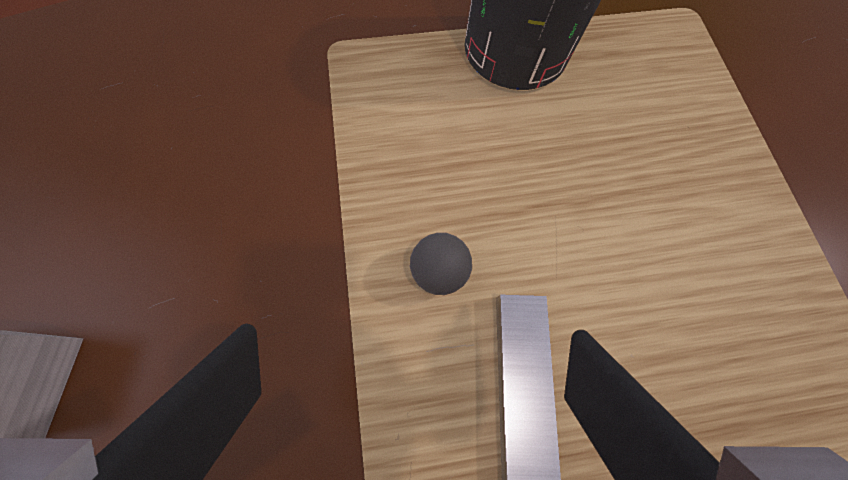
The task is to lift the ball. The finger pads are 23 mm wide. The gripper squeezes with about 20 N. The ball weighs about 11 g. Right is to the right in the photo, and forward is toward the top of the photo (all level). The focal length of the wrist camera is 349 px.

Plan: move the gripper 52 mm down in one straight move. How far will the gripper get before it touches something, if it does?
All the way

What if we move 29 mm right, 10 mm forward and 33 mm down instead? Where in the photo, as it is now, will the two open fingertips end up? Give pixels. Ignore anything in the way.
[377, 331] and [603, 334]

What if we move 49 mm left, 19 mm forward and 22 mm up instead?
[21, 276] and [392, 283]

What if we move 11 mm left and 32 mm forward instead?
[238, 251] and [518, 257]

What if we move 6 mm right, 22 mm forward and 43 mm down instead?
[324, 303] and [531, 307]

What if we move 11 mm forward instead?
[265, 321] and [562, 327]

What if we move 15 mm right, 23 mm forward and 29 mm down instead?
[341, 295] and [567, 299]

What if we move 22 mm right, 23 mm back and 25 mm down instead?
[348, 432] and [609, 435]
